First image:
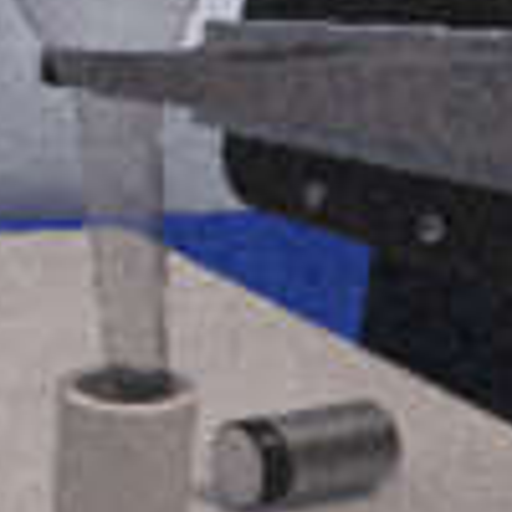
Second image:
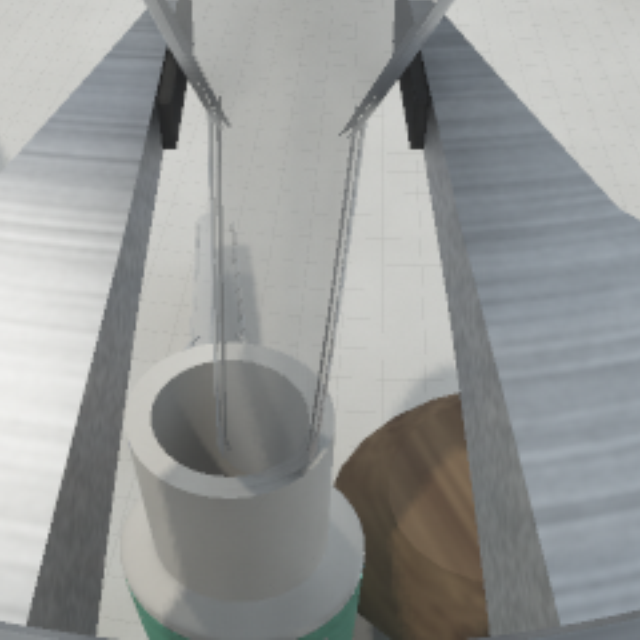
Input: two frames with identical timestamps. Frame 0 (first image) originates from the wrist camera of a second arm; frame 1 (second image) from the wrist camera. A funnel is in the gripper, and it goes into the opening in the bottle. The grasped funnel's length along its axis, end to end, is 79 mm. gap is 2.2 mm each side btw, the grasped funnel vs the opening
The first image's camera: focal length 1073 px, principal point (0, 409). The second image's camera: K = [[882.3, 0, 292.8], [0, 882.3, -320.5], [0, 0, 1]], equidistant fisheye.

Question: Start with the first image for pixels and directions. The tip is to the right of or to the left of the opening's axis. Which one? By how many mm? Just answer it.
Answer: 2 mm right

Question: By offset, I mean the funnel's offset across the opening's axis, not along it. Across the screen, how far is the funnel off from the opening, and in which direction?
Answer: 2 mm to the right

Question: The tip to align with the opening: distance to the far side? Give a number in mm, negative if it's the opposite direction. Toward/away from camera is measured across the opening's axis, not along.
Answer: -6

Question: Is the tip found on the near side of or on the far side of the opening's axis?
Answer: far side

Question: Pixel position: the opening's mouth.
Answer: (126, 386)

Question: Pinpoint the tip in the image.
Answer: (137, 370)

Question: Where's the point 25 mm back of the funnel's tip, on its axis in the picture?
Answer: (127, 233)

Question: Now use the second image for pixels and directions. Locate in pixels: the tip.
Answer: (267, 441)

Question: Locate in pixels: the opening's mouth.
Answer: (229, 415)

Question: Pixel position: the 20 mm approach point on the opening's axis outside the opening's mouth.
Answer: (221, 317)

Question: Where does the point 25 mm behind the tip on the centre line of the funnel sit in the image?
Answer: (276, 295)

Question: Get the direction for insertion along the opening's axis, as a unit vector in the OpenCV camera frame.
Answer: [0.00, 0.99, 0.15]

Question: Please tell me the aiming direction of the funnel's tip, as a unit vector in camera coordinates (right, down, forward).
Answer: [-0.05, 1.00, 0.04]

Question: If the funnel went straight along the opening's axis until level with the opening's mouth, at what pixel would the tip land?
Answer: (267, 445)

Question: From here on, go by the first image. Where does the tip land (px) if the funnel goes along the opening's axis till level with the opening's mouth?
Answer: (136, 375)
